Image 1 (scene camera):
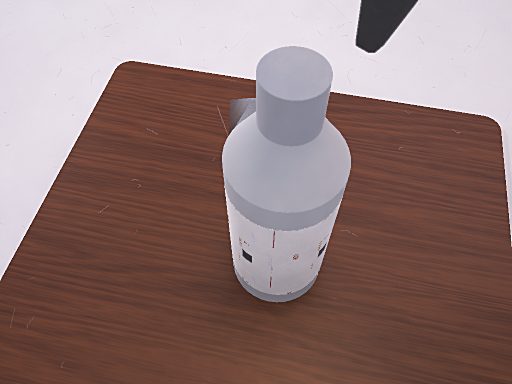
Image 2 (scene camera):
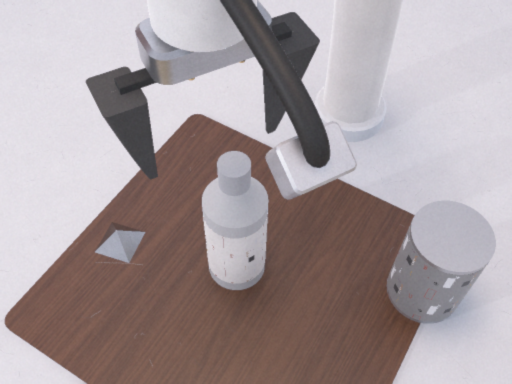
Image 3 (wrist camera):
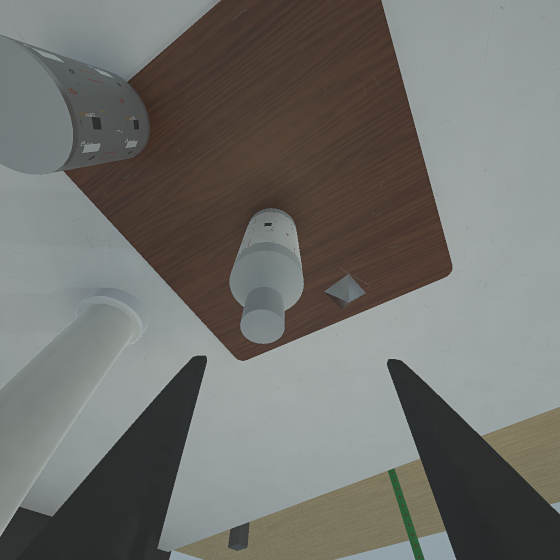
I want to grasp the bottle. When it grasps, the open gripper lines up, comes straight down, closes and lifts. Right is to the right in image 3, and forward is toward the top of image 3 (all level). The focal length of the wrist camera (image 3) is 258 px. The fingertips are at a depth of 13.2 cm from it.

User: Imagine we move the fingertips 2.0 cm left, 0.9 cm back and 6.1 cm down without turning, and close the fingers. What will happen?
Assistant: It's held firmly, and lifts cleanly.
